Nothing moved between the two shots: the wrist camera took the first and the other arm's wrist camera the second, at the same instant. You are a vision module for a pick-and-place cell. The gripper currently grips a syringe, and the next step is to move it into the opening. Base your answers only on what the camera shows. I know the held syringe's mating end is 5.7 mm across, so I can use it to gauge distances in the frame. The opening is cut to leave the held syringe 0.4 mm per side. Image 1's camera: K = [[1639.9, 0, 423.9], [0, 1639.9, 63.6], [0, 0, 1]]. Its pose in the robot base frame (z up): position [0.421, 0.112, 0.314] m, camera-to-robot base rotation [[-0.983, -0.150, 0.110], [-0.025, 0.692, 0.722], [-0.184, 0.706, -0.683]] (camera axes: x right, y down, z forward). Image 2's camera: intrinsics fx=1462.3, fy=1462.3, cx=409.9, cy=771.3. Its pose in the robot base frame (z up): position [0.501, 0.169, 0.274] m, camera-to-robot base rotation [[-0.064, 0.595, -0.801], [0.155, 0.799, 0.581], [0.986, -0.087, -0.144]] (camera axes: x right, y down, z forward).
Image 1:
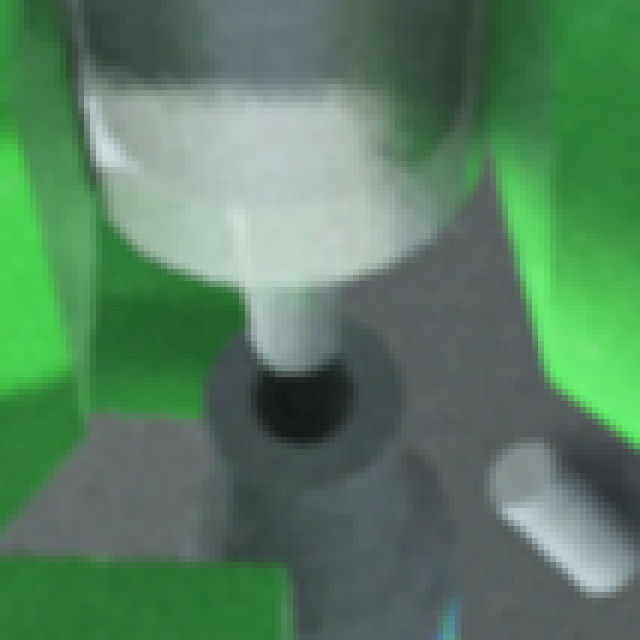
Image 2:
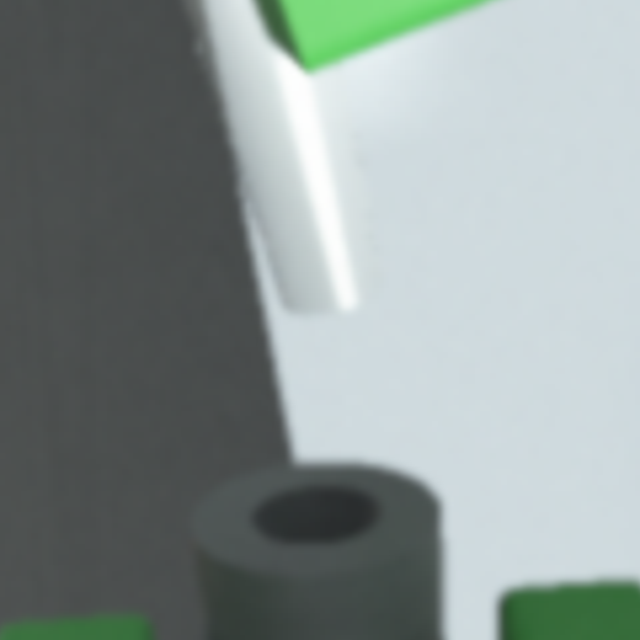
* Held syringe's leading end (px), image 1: (297, 338)
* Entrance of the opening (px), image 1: (304, 396)
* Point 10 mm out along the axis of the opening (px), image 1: (294, 318)
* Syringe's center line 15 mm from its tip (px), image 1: (286, 151)
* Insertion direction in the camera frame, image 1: [0.00, 0.60, 0.80]
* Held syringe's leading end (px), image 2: (332, 295)
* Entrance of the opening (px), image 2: (316, 514)
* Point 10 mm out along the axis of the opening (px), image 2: (299, 310)
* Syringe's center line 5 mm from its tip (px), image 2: (304, 181)
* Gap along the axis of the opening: 10.5 mm
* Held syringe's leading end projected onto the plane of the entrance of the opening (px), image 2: (347, 508)
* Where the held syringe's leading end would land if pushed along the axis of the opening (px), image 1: (307, 419)

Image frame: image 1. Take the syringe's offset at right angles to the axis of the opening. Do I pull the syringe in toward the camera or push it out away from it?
Push it out away from the camera, 1.6 mm.

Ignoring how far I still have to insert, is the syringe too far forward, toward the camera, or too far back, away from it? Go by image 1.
It's too far forward.

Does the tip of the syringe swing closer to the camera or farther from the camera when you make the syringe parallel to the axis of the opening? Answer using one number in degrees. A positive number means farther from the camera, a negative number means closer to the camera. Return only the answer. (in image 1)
+9.9

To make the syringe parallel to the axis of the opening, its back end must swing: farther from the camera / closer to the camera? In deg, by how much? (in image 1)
9.9° closer

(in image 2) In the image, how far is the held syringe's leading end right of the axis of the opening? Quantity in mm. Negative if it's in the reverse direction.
+1.5

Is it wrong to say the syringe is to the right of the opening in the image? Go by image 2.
No

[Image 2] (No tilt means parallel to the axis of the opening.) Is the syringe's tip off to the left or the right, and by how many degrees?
The right, 10.2°

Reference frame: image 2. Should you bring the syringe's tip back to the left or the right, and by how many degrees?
The left, 10.2°
